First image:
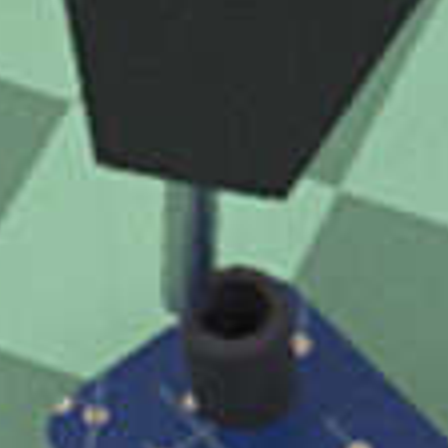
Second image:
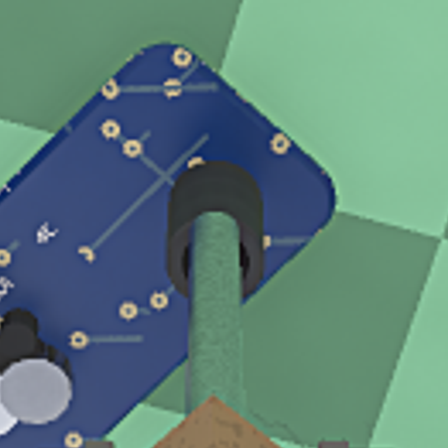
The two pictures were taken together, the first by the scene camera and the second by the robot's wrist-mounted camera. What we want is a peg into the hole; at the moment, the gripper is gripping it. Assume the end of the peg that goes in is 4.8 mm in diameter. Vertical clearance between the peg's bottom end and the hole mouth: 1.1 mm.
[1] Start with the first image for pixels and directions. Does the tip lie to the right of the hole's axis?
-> no

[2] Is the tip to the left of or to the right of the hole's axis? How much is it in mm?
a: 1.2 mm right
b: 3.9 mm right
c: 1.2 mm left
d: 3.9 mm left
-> d

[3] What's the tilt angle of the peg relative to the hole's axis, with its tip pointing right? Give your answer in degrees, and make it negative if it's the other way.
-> -6.4

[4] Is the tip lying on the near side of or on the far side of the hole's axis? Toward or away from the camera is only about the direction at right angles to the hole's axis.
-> far side

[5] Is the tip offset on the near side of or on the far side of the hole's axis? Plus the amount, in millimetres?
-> far side, 1.0 mm
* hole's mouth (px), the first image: (233, 308)
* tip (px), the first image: (187, 298)
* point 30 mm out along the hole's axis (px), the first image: (204, 105)
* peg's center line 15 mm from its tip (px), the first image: (191, 202)
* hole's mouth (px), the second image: (215, 262)
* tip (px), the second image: (214, 230)
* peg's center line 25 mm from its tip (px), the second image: (215, 401)
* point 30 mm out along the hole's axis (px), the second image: (215, 442)
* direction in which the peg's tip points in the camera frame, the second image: [0.00, -0.34, 0.94]
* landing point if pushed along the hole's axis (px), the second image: (214, 225)
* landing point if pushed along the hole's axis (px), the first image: (188, 305)

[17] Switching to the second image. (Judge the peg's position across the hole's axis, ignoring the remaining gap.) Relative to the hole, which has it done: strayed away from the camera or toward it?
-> toward

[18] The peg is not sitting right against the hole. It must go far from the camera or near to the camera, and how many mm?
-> Far from the camera, by 4.0 mm.

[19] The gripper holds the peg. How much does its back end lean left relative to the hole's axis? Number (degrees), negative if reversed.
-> -0.2
